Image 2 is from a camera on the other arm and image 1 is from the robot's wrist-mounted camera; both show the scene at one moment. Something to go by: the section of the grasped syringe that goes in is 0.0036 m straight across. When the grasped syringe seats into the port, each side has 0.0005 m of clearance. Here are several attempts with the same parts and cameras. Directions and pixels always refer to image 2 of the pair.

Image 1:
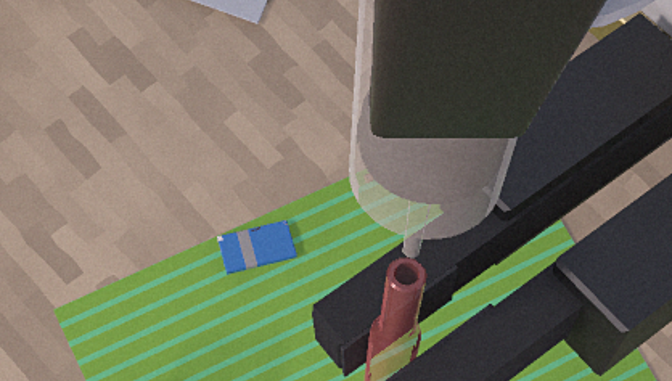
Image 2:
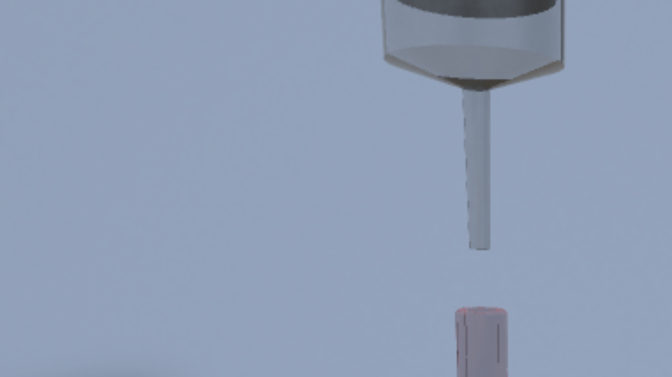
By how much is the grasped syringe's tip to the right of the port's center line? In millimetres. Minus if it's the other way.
0
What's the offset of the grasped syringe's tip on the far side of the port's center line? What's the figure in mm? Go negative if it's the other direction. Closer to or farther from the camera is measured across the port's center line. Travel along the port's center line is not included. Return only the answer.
0
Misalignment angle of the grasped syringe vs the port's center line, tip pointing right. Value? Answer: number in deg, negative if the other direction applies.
0

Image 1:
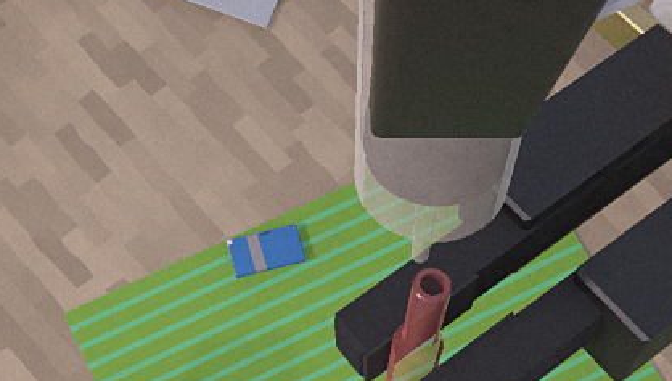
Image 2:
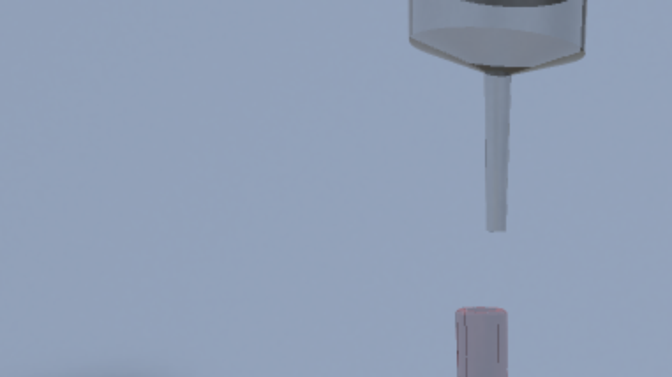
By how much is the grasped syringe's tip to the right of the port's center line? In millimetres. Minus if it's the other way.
+2
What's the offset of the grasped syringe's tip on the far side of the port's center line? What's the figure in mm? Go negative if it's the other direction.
+3
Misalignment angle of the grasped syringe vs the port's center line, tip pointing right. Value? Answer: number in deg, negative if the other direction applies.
-2

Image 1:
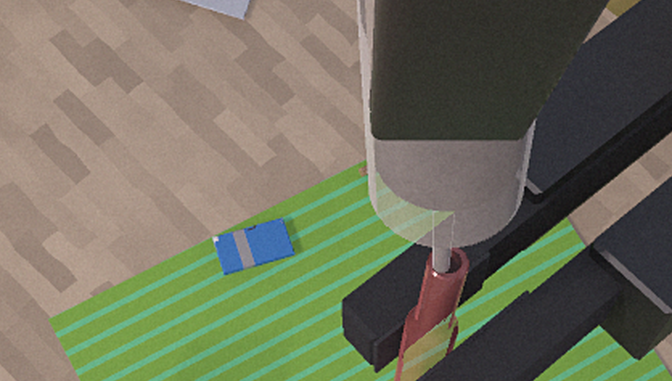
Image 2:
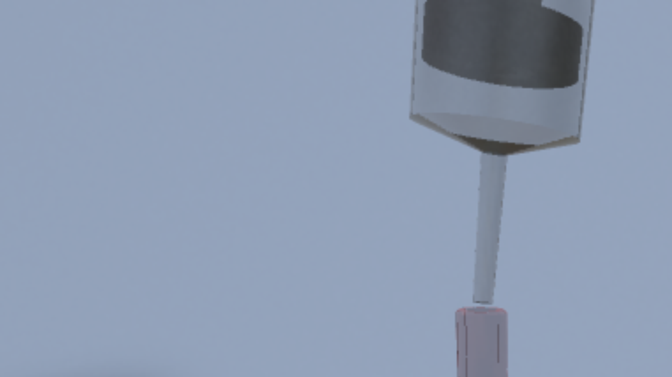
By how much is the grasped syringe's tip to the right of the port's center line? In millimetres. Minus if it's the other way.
0
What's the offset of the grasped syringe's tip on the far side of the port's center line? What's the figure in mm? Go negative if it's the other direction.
+2
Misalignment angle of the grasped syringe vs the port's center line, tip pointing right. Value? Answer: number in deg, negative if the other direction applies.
-6
